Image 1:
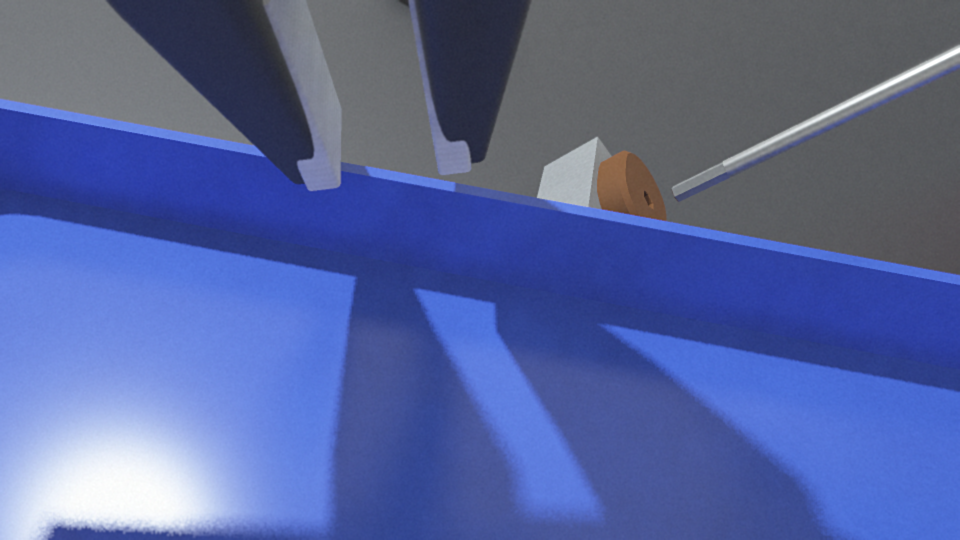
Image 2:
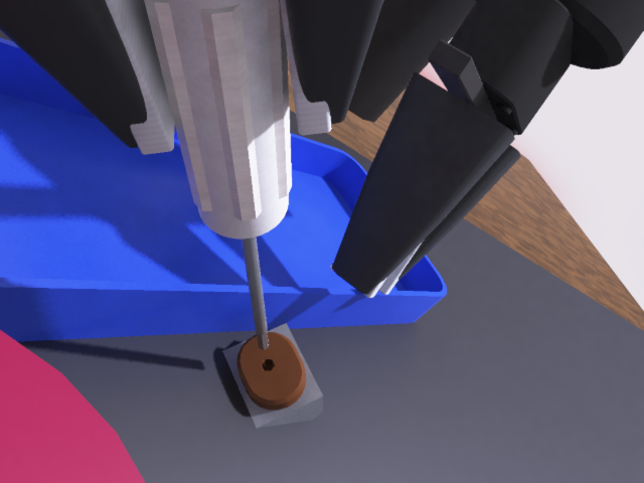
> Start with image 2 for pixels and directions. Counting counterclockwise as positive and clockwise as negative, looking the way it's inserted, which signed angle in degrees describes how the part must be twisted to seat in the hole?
20°
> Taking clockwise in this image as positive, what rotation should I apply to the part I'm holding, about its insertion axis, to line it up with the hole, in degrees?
-20°
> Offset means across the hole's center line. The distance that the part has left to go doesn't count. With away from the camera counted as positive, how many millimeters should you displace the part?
-4 mm
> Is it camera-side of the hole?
No.
